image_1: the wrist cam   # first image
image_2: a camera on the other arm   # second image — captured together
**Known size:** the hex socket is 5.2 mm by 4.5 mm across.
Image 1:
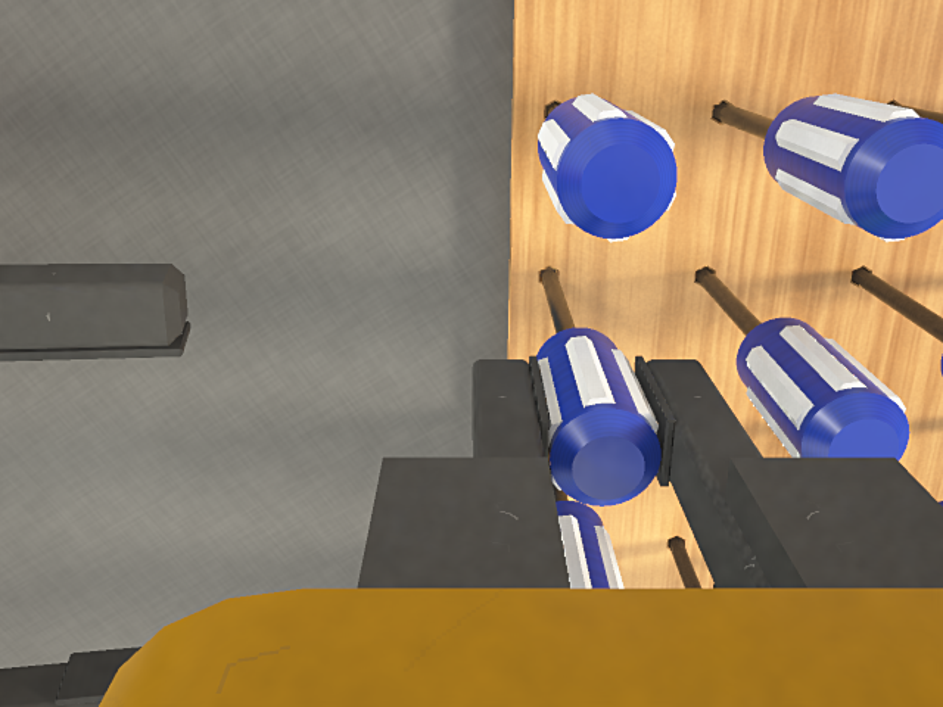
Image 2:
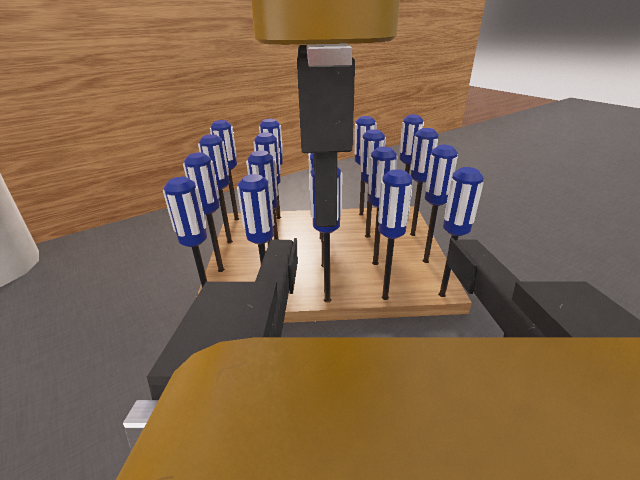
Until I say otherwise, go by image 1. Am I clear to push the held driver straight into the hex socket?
Yes. It's lined up and straight, so guide it straight in.
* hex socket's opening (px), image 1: (549, 276)
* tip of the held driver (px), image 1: (549, 277)
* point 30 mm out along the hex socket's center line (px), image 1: (560, 314)
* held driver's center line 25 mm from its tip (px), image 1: (558, 308)
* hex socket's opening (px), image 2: (327, 299)
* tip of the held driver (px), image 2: (327, 299)
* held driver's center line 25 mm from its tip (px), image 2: (327, 271)
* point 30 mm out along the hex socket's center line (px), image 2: (327, 265)
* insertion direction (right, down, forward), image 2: [0.02, 0.84, 0.54]
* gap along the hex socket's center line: 1 mm
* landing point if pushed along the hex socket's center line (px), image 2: (327, 299)
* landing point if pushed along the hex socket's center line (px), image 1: (549, 276)
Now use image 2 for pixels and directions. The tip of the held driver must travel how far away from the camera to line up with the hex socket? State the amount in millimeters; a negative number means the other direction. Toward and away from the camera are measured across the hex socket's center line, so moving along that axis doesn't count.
0
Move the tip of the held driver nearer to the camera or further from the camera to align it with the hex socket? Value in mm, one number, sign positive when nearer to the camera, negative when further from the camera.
0
